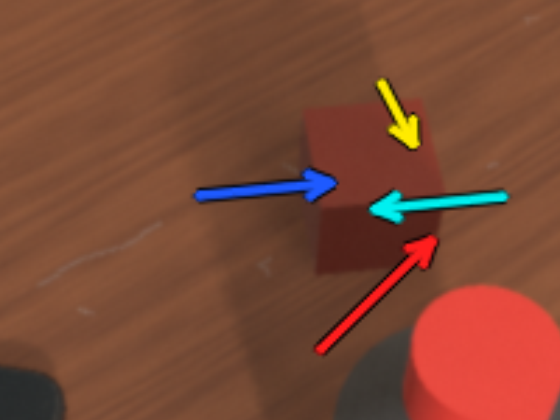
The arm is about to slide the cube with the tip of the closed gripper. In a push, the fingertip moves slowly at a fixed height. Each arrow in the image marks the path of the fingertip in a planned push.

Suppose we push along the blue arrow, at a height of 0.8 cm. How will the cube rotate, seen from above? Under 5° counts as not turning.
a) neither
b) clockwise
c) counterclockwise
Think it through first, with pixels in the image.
The push goes from (199, 195) to (330, 183).
In the image, it goes mostly right.
The center of mass is at (367, 187). Projected to the push's height, it's at (365, 205).
The push's line passes above the center of mass.
Pushing right, above the center of mass, turns it clockwise.
Answer: b
